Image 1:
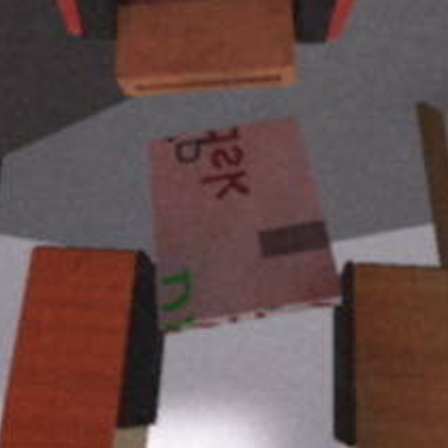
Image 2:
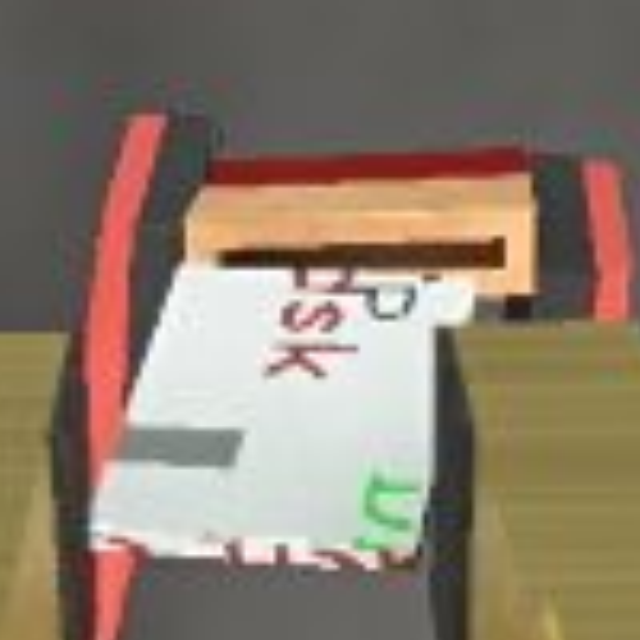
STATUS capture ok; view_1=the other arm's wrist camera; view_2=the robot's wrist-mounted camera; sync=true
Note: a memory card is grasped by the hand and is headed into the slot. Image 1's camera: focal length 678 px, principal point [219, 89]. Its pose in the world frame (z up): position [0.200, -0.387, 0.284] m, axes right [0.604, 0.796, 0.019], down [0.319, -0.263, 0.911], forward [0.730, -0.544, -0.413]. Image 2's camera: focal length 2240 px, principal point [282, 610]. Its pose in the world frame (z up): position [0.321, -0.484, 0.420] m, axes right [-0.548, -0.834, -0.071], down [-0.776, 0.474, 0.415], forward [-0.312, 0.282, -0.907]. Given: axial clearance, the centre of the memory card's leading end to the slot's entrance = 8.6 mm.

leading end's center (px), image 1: [223, 131]
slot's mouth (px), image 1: [207, 83]
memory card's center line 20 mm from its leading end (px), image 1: [239, 237]
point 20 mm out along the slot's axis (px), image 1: [210, 202]
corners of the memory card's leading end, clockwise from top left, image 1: [148, 140], [296, 114], [296, 123], [151, 148]
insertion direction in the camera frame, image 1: [-0.03, -0.93, 0.36]
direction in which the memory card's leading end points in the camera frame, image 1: [-0.11, -0.70, 0.71]
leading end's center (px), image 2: [326, 281]
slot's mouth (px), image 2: [359, 258]
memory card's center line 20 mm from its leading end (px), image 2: [280, 441]
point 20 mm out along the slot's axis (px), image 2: [347, 316]
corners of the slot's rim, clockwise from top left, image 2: [214, 248], [505, 237], [505, 268], [216, 278]
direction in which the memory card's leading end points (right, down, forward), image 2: [0.19, -0.70, 0.69]
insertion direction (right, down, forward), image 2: [0.08, -0.37, 0.93]
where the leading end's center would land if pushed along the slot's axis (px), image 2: [332, 257]
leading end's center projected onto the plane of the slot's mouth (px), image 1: [221, 82]
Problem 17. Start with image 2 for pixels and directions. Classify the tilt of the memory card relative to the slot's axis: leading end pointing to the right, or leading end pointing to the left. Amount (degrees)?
right, 7 degrees
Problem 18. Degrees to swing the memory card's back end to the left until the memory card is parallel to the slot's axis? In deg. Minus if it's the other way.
-7
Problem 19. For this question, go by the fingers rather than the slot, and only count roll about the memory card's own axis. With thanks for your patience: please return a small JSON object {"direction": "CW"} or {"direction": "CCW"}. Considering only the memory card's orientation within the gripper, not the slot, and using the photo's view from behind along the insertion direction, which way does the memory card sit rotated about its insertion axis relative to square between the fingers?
{"direction": "CCW"}
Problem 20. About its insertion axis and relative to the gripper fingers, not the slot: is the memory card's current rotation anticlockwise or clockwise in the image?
anticlockwise
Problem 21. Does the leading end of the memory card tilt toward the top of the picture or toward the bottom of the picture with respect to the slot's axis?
up
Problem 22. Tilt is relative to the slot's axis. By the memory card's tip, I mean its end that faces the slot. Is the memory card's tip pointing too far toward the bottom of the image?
No
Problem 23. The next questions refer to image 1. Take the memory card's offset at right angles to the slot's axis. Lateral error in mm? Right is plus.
2 mm
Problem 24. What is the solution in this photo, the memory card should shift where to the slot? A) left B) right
A
